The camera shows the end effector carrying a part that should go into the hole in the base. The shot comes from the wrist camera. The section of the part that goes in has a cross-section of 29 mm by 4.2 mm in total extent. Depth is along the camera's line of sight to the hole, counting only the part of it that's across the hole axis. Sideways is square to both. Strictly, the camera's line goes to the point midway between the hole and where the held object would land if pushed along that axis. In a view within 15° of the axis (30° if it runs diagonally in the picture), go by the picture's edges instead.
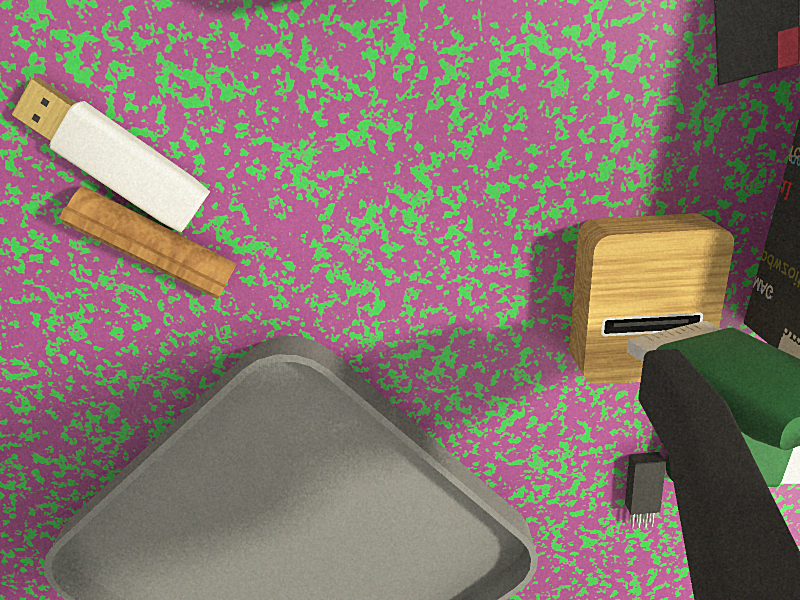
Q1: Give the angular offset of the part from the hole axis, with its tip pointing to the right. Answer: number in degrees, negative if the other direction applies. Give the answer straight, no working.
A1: -15
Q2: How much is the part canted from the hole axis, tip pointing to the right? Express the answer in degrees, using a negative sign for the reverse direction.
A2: -15
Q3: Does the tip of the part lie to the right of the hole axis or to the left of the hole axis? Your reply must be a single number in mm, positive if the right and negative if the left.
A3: 0.9
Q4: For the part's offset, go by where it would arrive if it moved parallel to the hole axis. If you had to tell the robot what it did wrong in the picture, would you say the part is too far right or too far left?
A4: I'd say it's too far right.
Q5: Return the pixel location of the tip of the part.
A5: [666, 335]
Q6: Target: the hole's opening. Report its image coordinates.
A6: [652, 324]
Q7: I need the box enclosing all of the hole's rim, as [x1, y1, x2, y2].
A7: [603, 314, 700, 334]
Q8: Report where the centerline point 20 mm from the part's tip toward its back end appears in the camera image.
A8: [720, 365]
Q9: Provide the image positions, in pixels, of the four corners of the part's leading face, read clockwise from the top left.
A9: [627, 339], [705, 320], [703, 332], [626, 352]
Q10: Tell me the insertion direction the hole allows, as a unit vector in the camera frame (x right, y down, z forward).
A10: [-0.04, -0.41, 0.91]
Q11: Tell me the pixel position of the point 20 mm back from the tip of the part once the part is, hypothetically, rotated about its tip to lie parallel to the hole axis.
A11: [698, 370]
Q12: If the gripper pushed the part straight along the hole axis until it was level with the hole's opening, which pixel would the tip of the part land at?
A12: [656, 324]
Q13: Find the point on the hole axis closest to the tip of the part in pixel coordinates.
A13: [662, 335]
